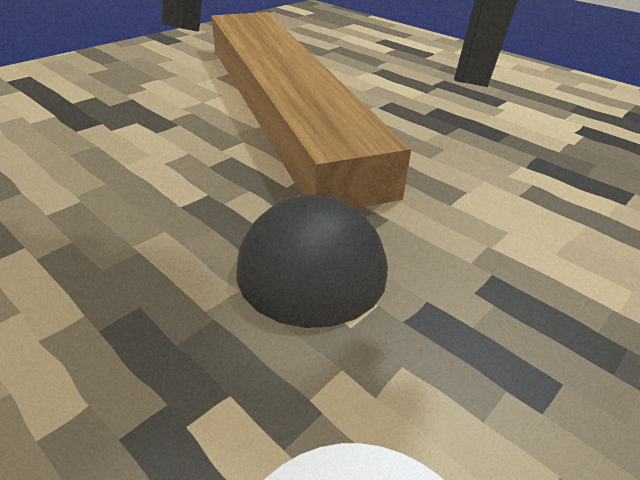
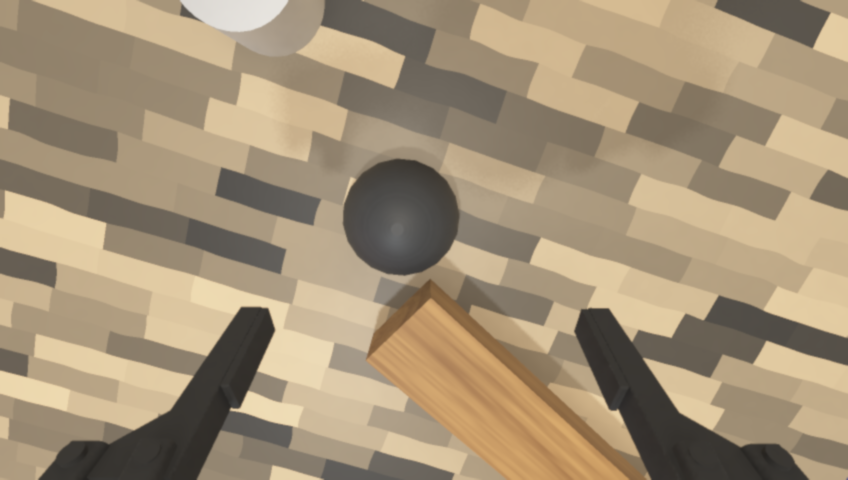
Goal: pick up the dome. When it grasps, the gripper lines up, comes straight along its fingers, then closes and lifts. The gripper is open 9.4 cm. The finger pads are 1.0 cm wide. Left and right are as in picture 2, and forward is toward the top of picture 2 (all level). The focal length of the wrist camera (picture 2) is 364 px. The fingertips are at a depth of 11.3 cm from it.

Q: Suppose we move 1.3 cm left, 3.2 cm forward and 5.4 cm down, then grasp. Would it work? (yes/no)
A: no

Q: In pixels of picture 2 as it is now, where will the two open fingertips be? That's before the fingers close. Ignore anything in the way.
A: [286, 195] and [502, 196]

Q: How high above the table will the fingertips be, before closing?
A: 2.0 cm

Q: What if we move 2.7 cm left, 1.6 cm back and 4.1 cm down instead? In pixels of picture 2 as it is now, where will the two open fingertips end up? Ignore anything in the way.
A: [251, 311] and [470, 311]
